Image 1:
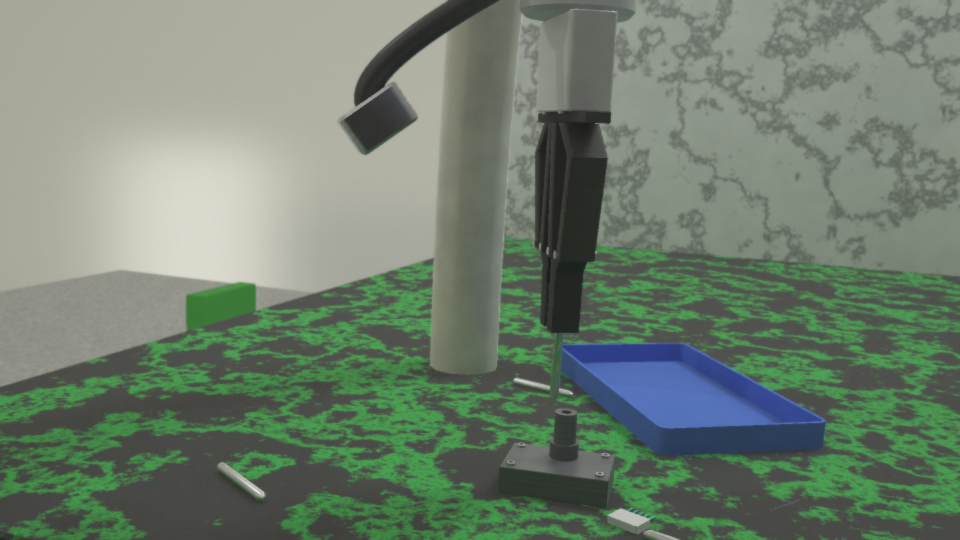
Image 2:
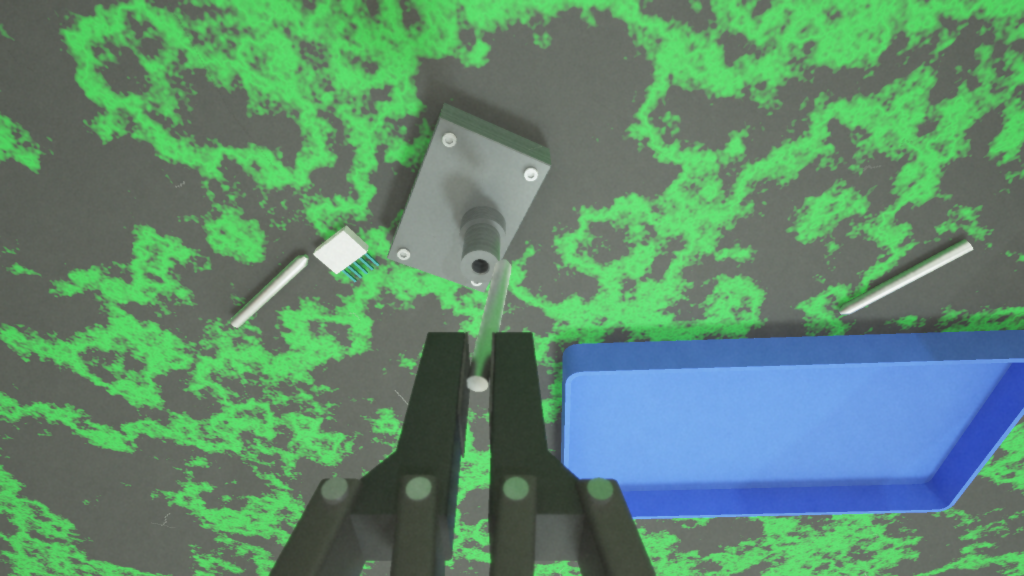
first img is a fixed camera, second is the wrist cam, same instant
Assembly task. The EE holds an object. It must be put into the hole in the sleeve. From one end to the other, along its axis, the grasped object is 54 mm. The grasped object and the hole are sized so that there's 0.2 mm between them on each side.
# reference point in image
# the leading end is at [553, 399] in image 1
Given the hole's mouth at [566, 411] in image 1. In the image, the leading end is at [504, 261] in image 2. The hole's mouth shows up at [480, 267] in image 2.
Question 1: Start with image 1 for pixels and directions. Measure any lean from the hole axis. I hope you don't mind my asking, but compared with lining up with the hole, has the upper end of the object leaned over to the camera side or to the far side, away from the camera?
Camera side
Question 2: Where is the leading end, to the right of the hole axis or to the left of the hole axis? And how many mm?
7.8 mm left
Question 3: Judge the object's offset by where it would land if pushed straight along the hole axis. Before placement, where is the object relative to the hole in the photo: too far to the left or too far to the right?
It's too far to the left.
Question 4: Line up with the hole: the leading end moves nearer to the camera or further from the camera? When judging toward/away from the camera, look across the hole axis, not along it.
nearer
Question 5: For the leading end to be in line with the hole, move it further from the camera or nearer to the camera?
nearer
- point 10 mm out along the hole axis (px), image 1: [567, 395]
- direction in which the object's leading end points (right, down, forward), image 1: [-0.05, 0.96, 0.27]
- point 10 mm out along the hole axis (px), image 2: [478, 284]
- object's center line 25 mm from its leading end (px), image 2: [493, 309]
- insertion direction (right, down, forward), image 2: [0.00, -0.60, 0.80]
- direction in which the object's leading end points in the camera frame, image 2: [0.11, -0.59, 0.80]
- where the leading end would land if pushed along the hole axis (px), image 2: [504, 253]
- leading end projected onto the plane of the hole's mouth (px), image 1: [553, 407]
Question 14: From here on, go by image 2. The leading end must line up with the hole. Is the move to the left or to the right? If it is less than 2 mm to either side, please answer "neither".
left
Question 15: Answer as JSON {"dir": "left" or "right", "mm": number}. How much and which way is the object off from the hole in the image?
{"dir": "right", "mm": 8.0}
